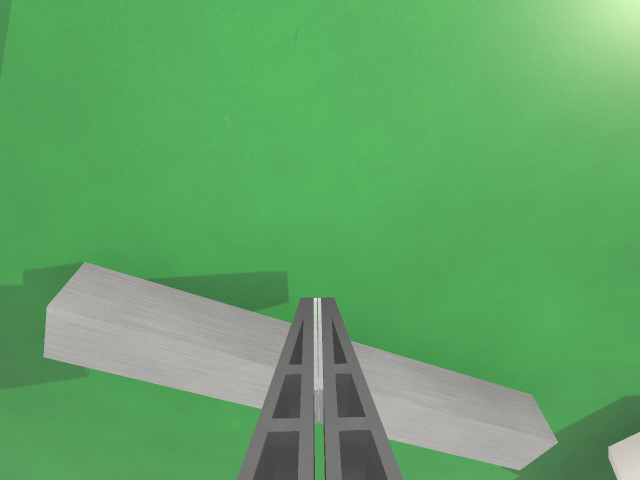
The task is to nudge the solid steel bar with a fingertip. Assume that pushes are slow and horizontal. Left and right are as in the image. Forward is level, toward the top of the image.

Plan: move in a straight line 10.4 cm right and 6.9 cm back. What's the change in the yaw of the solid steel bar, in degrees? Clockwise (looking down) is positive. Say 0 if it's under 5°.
0

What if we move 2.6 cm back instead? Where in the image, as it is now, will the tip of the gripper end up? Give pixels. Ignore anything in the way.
[317, 374]

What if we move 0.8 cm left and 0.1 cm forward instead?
[288, 312]
